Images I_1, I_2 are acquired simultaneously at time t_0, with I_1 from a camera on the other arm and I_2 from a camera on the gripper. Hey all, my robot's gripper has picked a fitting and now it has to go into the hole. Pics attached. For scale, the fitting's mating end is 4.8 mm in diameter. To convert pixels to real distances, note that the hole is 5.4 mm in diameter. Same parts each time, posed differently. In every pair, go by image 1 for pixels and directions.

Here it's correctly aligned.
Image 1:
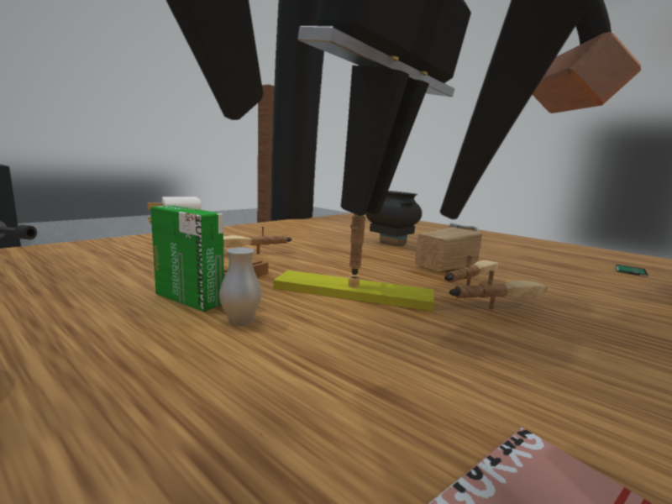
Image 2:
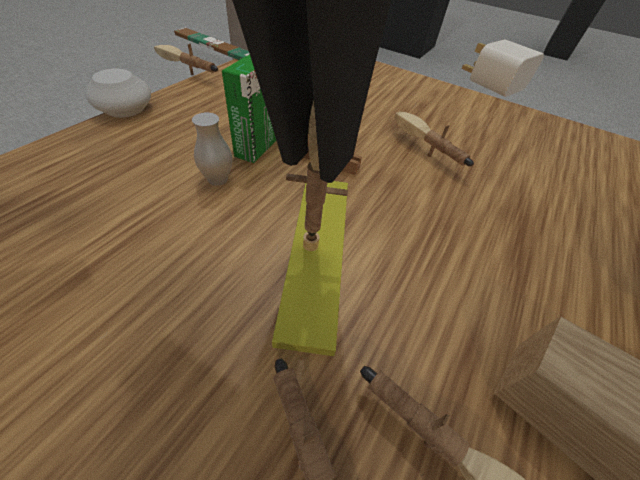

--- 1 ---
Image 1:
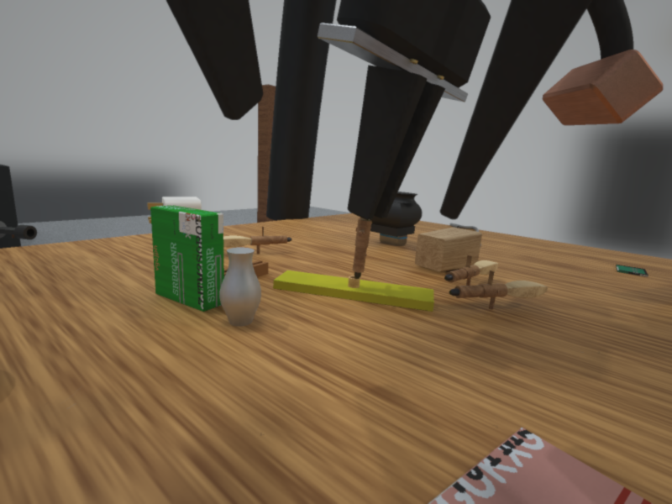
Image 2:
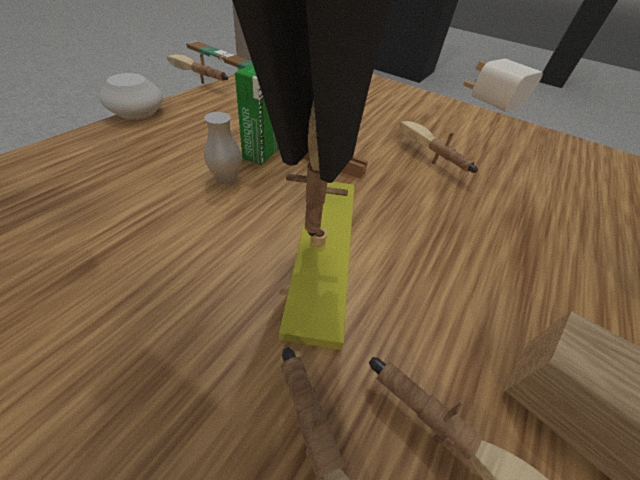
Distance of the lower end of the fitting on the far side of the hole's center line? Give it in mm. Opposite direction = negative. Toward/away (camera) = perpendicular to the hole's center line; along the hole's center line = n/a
-3.9
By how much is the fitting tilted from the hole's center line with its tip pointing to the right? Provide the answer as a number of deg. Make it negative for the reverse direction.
-3
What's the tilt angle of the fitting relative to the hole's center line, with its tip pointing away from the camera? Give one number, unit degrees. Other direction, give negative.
1
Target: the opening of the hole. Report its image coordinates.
(354, 277)
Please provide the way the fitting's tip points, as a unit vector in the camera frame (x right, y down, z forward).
[-0.11, 0.96, 0.25]
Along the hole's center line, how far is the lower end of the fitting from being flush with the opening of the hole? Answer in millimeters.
0.7 mm

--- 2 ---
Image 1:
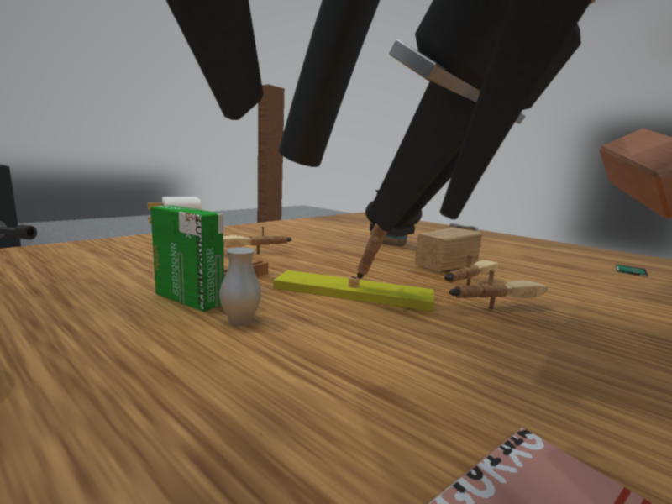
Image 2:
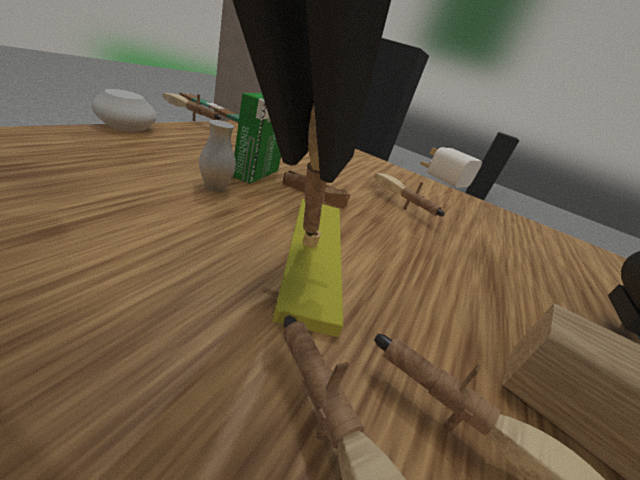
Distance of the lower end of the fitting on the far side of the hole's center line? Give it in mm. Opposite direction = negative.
-2.1
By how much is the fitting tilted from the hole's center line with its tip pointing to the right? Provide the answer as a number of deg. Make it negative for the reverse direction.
-17
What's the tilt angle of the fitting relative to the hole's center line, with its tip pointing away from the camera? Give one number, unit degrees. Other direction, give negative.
12
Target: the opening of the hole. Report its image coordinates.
(354, 277)
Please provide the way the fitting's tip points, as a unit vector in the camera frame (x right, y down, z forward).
[-0.33, 0.84, 0.42]
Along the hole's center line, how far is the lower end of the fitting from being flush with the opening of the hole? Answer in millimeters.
0.6 mm
